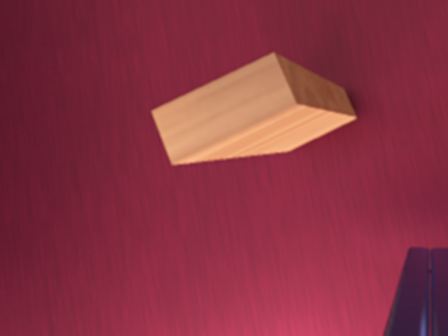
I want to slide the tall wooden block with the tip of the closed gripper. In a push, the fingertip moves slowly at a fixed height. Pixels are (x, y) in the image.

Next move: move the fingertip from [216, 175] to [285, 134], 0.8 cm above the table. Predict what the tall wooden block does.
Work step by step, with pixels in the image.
In the image, it goes mostly right.
The center of mass is at [283, 115]. Projected to the push's height, it's at [311, 118].
The push's line passes through the center of mass.
Pushing right, through the center of mass, slides it with almost no turn.
Answer: It slides along with almost no turn.
